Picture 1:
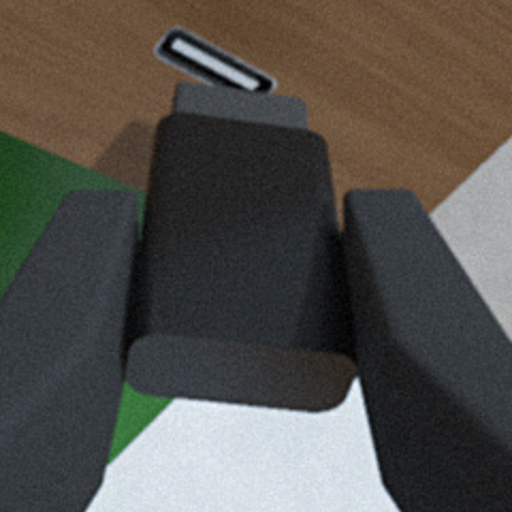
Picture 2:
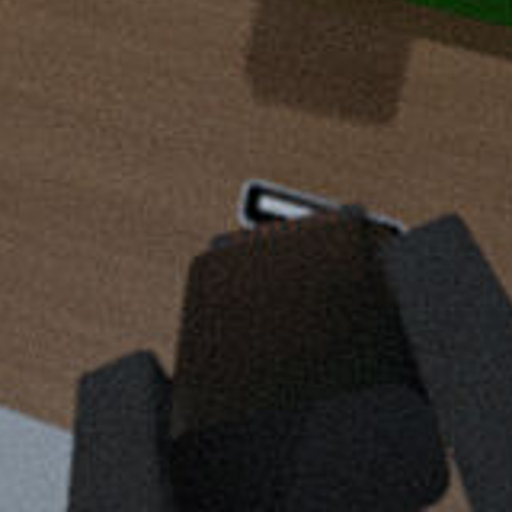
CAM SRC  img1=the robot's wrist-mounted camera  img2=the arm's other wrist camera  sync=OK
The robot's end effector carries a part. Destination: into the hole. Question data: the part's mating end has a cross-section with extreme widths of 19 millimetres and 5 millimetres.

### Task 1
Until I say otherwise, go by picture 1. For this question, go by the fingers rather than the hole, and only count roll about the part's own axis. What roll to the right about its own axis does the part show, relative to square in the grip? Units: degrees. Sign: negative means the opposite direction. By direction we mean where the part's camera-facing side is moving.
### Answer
11
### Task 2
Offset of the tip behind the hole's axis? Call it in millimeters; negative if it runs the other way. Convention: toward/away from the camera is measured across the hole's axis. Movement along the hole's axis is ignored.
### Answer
3
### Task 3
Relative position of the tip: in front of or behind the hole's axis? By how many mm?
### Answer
3 mm behind
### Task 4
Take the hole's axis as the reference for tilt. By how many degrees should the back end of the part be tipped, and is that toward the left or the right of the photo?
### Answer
10°, toward the right.
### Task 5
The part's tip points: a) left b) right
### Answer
b
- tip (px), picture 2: (290, 238)
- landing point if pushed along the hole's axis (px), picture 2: (296, 213)
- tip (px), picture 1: (239, 102)
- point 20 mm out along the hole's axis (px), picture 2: (303, 314)
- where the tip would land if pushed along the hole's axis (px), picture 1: (232, 78)
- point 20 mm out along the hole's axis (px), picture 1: (240, 155)
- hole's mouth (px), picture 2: (321, 223)
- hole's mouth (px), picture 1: (217, 68)
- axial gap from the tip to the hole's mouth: 6 mm
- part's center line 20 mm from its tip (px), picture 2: (296, 323)
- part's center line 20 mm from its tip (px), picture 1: (239, 202)
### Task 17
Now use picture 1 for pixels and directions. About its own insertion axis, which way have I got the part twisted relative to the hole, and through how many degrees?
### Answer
Counterclockwise, through 27 degrees.
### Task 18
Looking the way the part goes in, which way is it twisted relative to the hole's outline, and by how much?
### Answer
Counterclockwise, 27°
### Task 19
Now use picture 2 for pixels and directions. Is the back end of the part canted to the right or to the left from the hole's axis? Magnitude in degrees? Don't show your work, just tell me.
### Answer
7° right
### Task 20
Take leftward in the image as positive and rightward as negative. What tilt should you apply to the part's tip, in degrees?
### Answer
-7°
